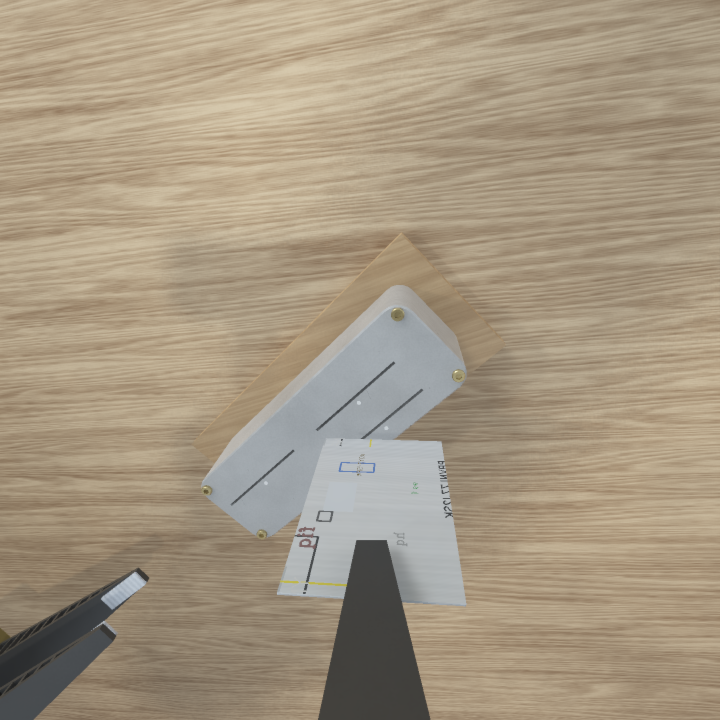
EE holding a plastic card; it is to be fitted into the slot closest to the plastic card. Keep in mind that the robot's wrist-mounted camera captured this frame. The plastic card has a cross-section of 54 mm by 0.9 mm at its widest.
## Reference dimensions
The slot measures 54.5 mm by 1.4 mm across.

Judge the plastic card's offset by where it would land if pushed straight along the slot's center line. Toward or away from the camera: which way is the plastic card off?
Away from the camera
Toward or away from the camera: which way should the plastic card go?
Toward the camera
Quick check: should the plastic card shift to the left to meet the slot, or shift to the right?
It should shift to the left.
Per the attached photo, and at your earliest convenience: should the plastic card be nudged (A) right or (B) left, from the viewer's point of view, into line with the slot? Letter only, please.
B
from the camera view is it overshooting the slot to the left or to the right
to the right
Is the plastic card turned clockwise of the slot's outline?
Yes.
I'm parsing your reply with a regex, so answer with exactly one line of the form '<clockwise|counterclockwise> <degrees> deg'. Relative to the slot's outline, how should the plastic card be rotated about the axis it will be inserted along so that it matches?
counterclockwise 44.1 deg
